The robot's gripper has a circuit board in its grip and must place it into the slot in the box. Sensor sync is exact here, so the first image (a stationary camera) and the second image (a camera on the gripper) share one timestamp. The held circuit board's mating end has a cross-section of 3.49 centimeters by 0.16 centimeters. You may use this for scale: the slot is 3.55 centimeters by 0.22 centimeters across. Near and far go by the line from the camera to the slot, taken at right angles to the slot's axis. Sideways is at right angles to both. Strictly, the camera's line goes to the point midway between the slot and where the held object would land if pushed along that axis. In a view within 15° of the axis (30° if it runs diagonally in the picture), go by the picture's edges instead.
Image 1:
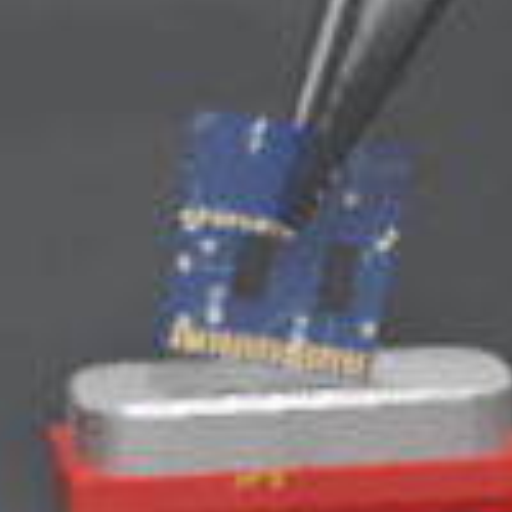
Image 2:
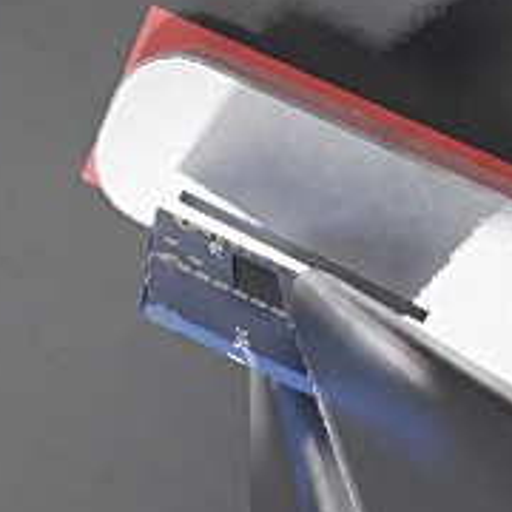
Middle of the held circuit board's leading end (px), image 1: x=262, y=362
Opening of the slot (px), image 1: x=273, y=389
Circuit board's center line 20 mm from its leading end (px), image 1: x=283, y=240
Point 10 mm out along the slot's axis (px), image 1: x=272, y=329
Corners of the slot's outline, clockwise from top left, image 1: x=162, y=393, x=380, y=381, x=382, y=385, x=164, y=397
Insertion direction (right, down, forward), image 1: [0.01, 0.97, 0.23]
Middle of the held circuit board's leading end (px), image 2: x=276, y=267
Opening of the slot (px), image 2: x=298, y=254
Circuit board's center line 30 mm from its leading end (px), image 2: x=300, y=354
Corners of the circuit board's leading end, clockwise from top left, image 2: x=157, y=204, x=403, y=320, x=398, y=331, x=152, y=215
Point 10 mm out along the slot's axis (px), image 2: x=288, y=278
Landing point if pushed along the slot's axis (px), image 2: x=281, y=255
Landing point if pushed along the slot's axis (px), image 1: x=263, y=392
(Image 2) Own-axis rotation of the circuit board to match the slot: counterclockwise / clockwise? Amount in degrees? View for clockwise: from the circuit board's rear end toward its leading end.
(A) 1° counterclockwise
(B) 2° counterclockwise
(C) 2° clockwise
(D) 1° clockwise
B
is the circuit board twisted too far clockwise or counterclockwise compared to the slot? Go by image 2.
clockwise
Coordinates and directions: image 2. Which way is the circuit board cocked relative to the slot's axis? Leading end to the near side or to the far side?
Far side
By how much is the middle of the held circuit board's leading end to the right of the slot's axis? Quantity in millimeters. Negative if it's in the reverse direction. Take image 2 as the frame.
-2
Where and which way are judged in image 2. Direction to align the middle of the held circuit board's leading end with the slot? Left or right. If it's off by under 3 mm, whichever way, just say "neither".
neither
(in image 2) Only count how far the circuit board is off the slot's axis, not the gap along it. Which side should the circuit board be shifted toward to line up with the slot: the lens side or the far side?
the lens side
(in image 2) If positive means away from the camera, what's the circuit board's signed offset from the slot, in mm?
+1 mm
